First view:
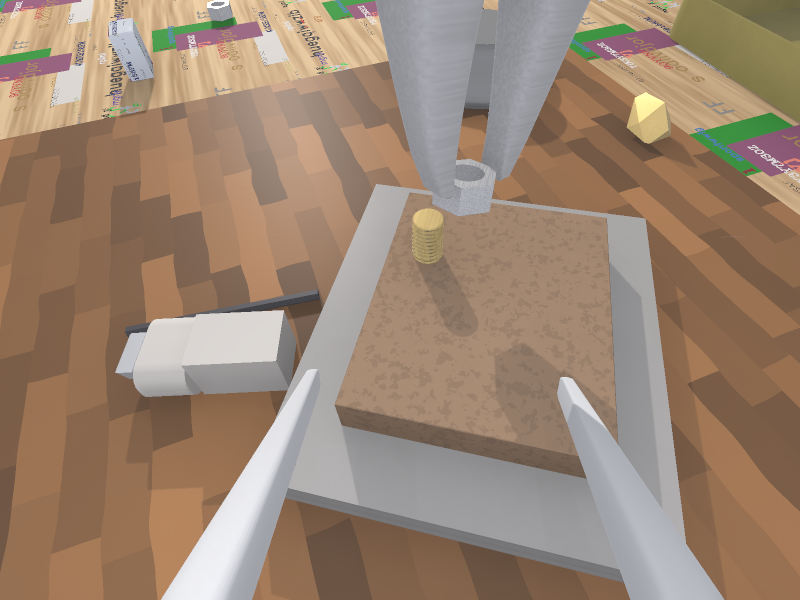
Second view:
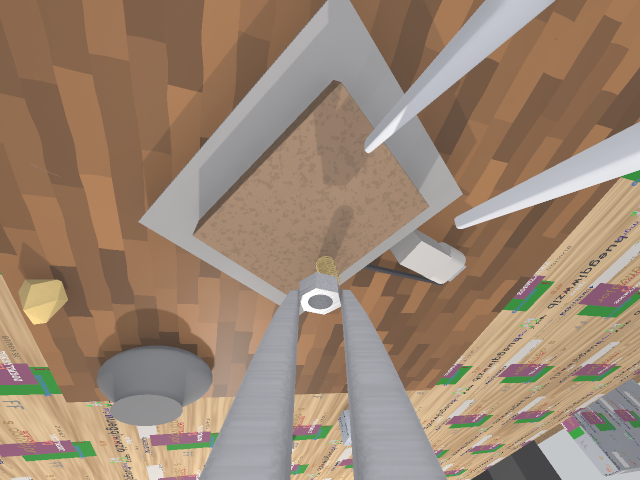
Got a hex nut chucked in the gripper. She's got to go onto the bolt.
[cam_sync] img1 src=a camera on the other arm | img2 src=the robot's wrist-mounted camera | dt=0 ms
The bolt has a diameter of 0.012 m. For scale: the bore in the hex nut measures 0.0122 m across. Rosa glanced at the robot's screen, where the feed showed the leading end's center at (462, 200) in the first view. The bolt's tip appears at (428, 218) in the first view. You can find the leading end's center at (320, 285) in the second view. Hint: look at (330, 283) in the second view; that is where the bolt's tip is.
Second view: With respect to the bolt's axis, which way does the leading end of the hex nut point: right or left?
right
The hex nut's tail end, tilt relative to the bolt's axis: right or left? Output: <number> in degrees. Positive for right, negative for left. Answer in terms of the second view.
-10
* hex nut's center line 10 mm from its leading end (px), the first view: (466, 173)
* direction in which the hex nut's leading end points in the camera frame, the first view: [-0.03, 0.75, 0.66]
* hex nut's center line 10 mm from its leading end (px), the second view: (320, 301)
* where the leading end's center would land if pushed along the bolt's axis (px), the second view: (317, 272)
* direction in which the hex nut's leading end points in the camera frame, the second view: [0.00, -0.66, 0.75]
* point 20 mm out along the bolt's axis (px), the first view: (428, 172)
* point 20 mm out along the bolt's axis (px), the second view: (338, 310)
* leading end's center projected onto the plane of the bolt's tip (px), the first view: (460, 223)
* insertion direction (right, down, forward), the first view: [0.02, 0.61, 0.79]
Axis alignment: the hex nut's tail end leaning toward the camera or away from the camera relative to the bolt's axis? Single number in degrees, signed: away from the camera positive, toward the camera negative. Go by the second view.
5
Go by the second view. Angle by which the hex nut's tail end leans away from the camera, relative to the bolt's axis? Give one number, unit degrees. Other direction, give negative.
5
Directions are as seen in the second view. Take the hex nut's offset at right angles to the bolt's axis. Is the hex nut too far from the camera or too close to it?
Too close to the camera, by 10.4 mm.
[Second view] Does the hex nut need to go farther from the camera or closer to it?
Farther from the camera, by 10.4 mm.
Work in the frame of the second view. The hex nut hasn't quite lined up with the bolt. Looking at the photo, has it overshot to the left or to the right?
It has overshot to the left.
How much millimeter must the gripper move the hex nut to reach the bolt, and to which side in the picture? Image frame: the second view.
5.8 mm to the right
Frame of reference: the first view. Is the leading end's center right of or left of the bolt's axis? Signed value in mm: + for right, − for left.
11.8
